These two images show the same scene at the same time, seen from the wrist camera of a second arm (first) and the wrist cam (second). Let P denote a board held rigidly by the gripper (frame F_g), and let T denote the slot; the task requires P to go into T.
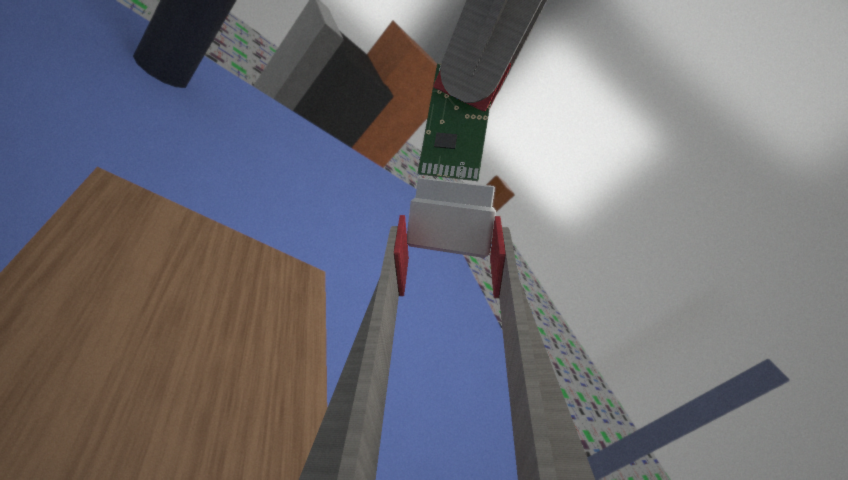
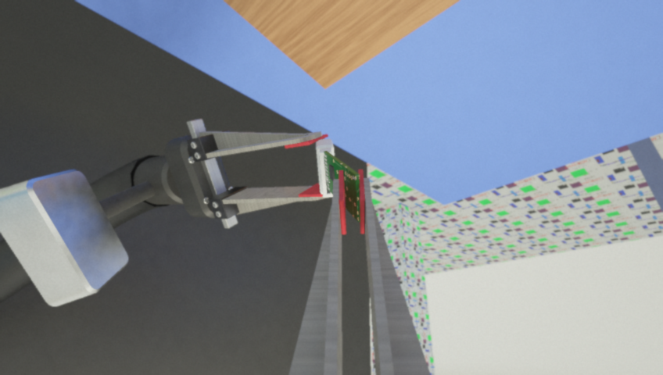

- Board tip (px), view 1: [447, 177]
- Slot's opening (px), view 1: [456, 181]
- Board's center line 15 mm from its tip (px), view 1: [454, 136]
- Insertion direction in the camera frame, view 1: [-0.12, 0.98, 0.14]
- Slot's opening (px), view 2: [327, 175]
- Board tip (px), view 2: [326, 170]
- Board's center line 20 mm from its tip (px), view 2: [340, 182]
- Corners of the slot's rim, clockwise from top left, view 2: [323, 156], [327, 155], [330, 193], [326, 193]
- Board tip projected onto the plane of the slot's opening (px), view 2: [326, 169]
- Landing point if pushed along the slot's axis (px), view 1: [447, 180]

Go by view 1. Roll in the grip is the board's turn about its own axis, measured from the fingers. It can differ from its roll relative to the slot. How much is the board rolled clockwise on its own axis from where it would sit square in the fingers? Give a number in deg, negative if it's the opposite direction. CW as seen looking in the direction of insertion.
-1.7

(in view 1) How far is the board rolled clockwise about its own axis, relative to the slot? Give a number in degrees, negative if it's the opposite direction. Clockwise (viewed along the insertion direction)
-1.1

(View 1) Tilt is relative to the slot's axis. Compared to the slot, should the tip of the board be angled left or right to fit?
Right.

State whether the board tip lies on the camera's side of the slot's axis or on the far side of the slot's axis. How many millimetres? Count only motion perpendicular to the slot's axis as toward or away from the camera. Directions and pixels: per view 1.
0.6 mm to the far side

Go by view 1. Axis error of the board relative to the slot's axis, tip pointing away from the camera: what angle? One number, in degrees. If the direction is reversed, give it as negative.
-16.0

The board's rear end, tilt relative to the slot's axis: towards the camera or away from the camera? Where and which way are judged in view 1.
Away

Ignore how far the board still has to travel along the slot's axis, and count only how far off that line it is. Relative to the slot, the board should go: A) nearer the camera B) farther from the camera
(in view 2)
B
